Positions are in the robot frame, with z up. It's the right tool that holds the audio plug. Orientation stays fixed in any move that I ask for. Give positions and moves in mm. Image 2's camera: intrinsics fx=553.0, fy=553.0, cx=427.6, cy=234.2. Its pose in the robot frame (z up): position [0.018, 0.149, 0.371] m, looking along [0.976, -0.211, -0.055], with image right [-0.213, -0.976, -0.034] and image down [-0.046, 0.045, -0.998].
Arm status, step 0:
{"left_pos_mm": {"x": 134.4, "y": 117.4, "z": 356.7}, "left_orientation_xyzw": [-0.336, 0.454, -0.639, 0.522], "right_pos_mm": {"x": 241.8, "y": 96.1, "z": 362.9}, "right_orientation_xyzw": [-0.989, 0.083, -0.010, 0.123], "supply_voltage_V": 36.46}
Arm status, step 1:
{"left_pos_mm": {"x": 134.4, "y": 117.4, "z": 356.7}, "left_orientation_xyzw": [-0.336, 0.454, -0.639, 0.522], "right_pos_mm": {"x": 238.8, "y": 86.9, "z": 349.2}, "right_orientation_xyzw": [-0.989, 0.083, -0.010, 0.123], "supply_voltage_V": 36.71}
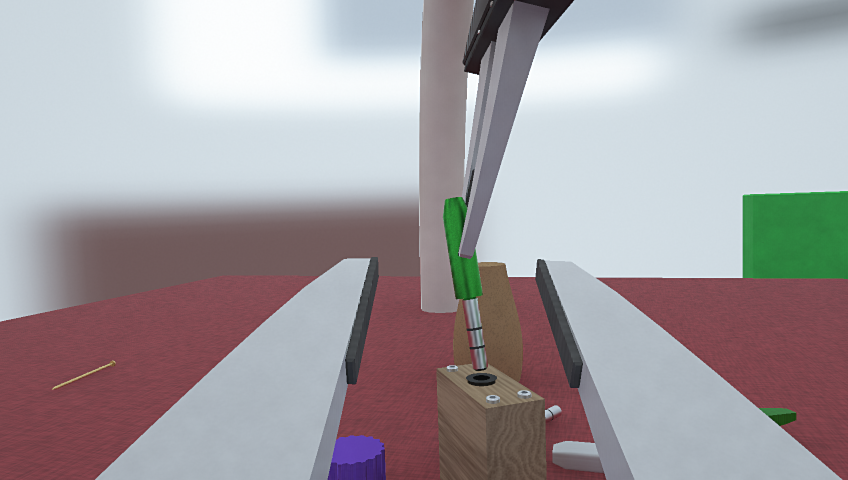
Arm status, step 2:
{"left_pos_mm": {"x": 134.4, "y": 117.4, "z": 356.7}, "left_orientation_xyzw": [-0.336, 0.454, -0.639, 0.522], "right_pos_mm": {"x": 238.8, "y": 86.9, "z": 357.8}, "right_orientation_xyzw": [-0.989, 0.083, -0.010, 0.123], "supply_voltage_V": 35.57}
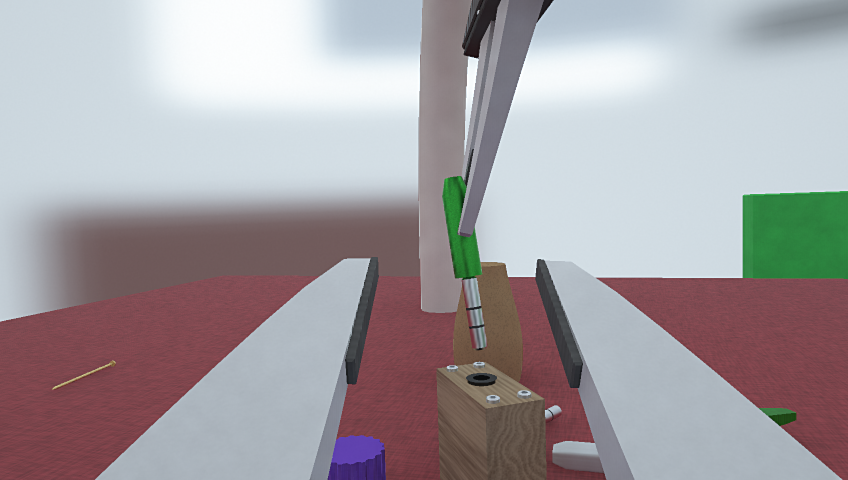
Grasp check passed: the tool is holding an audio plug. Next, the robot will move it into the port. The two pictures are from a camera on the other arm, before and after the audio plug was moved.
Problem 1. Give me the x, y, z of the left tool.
{"x": 134.4, "y": 117.4, "z": 356.7}

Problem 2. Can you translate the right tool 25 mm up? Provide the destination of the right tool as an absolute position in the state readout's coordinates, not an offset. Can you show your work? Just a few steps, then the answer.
Now at {"x": 238.8, "y": 86.9, "z": 357.8}
Move by {"x": 0.0, "y": 0.0, "z": 25.0}
x: 238.8 + 0.0 = 238.8
y: 86.9 + 0.0 = 86.9
z: 357.8 + 25.0 = 382.8
So: {"x": 238.8, "y": 86.9, "z": 382.8}
